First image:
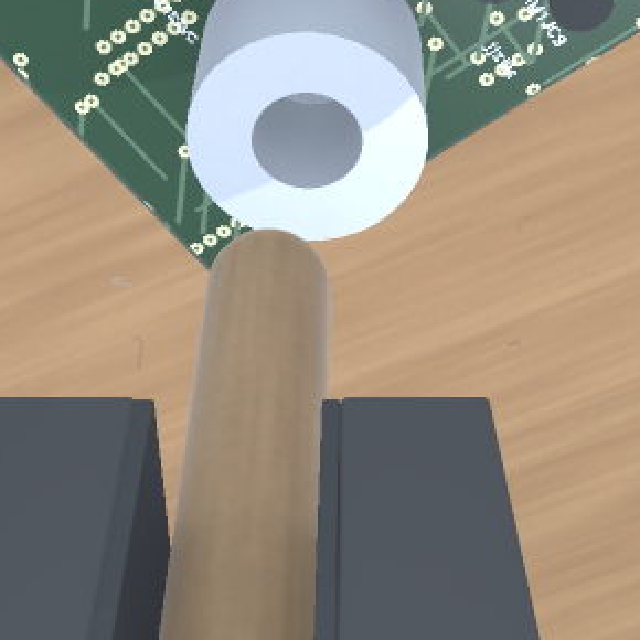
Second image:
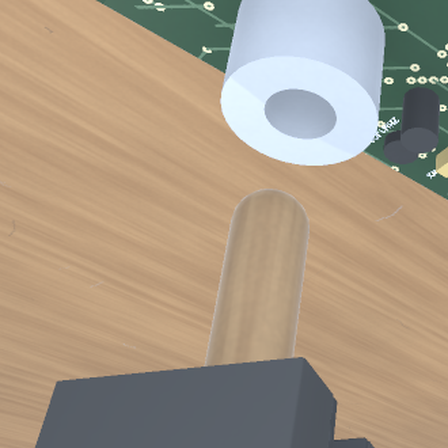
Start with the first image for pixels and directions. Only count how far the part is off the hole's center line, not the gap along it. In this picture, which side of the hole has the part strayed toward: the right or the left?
It has strayed toward the left.
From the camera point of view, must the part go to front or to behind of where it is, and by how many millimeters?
To front, 1 mm
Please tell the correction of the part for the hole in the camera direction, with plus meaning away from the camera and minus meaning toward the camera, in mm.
-1 mm
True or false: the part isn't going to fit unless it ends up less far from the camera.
True
